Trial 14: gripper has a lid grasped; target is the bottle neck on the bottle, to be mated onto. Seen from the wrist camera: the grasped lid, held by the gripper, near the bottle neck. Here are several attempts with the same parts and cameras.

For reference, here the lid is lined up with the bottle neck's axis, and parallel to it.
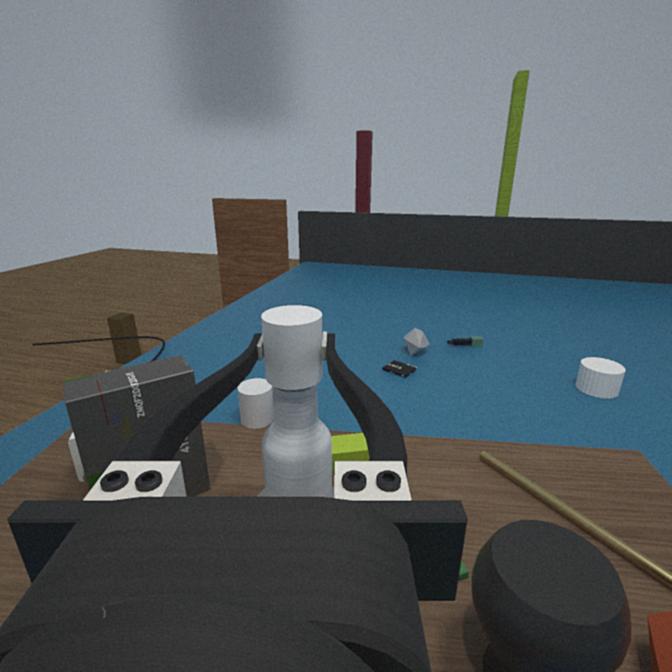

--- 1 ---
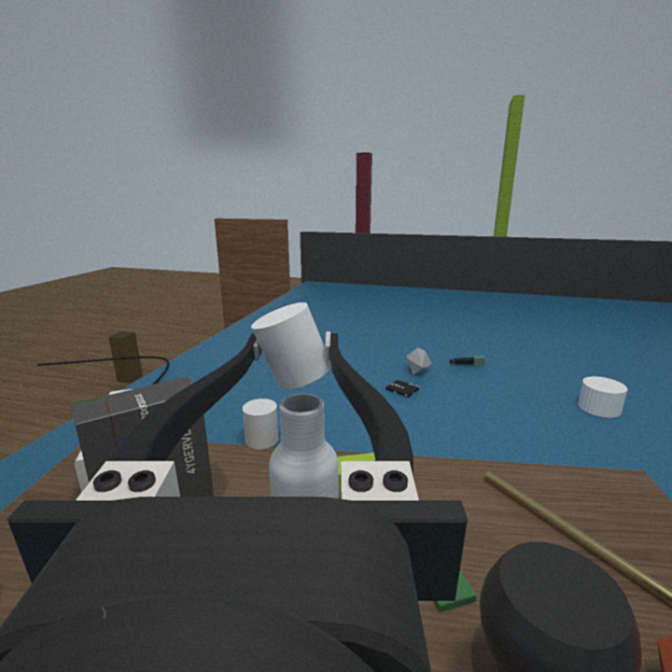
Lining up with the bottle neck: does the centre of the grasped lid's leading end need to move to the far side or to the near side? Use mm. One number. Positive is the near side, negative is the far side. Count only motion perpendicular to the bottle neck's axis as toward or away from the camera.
0
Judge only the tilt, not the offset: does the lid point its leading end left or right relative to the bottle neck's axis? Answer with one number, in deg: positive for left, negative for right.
-20
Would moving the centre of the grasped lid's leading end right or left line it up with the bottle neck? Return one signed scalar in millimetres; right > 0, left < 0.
-2
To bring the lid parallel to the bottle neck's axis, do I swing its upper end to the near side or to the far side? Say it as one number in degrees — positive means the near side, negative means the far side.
+2
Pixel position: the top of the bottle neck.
[301, 403]
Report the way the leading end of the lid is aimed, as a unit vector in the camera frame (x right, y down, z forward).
[0.35, 0.89, 0.31]

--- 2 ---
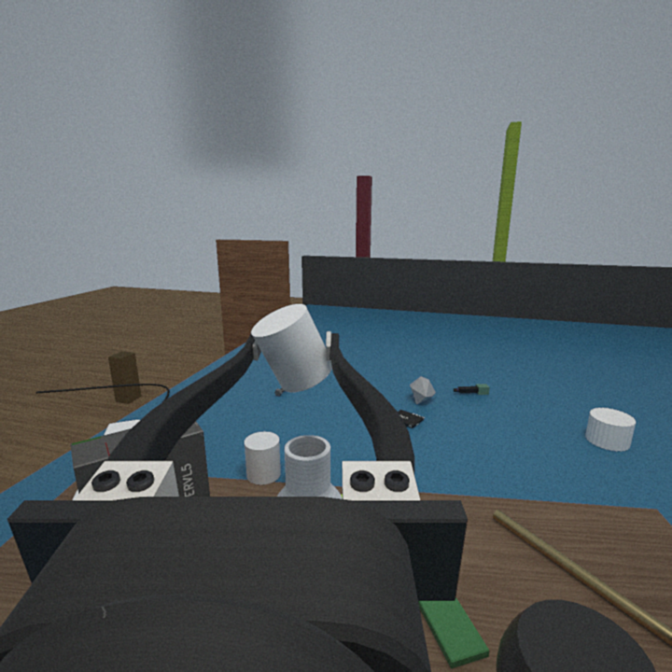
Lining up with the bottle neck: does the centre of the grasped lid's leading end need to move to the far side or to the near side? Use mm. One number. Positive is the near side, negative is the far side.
+12
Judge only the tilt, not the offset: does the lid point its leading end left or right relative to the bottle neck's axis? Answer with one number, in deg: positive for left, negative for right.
-23
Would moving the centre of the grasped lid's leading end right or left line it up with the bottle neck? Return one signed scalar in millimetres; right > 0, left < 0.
-1
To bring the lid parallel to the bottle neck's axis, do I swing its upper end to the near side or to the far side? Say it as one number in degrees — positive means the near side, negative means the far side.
-8
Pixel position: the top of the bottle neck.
[307, 446]
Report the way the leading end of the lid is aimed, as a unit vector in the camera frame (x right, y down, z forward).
[0.38, 0.83, 0.41]

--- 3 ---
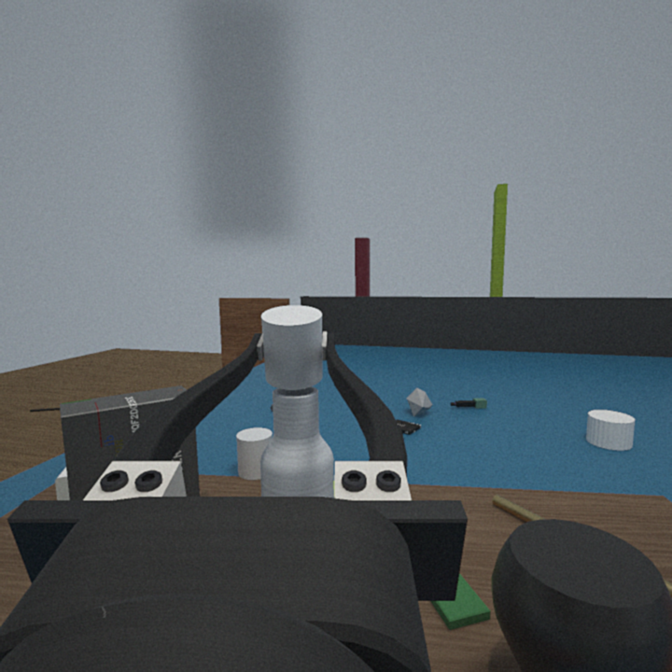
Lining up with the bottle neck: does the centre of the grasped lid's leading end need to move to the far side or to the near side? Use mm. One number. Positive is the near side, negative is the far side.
+2
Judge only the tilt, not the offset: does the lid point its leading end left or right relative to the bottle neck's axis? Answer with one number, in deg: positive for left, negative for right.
-1
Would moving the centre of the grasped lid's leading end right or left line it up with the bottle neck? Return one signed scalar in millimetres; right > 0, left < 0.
0
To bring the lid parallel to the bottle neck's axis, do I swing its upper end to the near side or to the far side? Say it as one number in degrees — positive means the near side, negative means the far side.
-14
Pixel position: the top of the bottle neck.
[295, 390]
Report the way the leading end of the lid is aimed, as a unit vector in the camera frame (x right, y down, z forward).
[0.00, 0.93, 0.37]

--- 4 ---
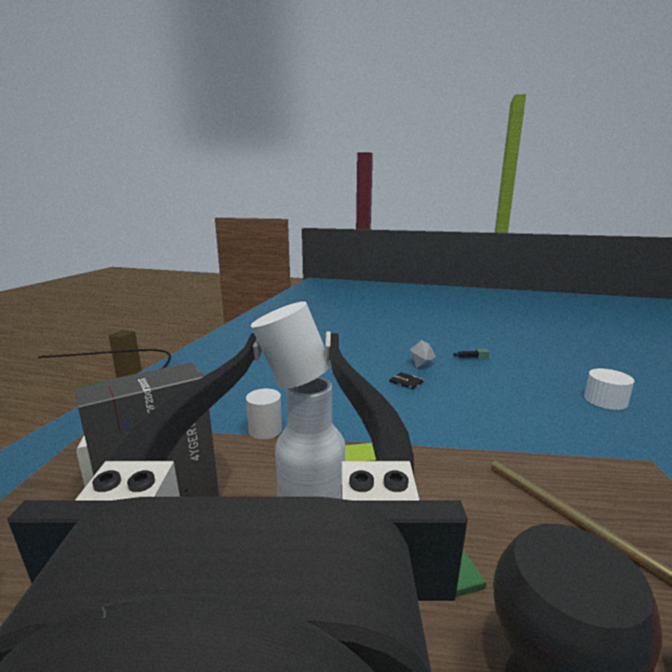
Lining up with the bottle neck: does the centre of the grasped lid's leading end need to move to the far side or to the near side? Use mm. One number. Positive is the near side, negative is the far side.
0
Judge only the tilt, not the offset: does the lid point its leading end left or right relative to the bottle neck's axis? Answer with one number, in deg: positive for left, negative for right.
-21
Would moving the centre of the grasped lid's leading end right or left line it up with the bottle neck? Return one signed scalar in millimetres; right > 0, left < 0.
+2
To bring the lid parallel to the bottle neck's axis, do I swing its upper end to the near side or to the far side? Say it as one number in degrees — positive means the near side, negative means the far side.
+4
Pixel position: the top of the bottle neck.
[309, 385]
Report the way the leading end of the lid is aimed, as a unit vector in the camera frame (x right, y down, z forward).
[0.36, 0.89, 0.26]
